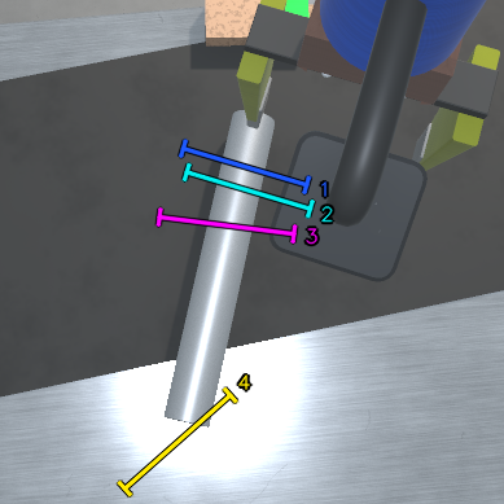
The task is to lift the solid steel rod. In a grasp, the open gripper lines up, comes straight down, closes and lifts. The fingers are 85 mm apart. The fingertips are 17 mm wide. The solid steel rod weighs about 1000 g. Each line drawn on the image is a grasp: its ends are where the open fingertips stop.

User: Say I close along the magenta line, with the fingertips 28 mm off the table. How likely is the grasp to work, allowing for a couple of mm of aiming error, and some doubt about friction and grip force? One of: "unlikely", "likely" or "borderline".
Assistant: unlikely
